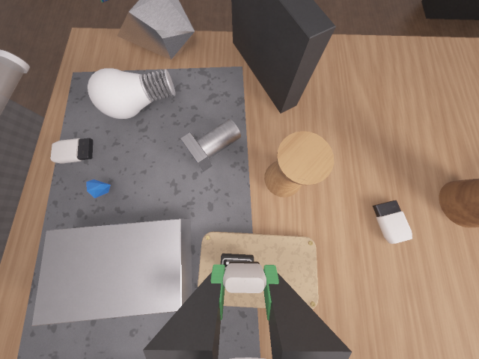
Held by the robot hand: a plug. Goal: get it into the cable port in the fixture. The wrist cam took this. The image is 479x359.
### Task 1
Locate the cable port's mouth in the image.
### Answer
[237, 263]
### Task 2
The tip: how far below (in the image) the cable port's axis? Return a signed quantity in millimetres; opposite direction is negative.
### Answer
-3.0
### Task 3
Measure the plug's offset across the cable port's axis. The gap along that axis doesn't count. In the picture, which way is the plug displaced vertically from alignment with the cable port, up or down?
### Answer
Up
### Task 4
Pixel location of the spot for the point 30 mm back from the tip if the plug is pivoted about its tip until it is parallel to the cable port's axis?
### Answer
[245, 278]
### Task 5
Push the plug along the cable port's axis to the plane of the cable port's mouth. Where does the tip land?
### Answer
[243, 260]
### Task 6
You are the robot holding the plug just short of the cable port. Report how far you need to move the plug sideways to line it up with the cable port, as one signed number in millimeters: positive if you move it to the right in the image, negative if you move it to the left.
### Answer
-5.2 mm
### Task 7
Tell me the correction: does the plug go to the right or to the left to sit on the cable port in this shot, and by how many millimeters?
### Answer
To the left, 5.2 millimeters
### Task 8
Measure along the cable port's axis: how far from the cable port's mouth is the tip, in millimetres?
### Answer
Hard to tell when looking along the axis: probably 5 to 23 mm. A side view would help.
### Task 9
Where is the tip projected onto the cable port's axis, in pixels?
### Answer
[237, 269]
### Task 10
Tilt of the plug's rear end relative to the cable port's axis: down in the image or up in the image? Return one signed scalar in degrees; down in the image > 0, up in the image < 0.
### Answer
3
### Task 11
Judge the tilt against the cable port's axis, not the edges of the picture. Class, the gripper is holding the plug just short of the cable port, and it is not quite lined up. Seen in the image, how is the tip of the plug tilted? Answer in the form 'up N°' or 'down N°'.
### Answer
up 3°
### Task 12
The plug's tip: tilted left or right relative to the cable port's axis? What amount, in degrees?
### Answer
Right, 1 deg
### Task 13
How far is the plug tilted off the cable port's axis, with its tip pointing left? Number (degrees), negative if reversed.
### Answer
-1
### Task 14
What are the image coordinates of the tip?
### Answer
[244, 265]
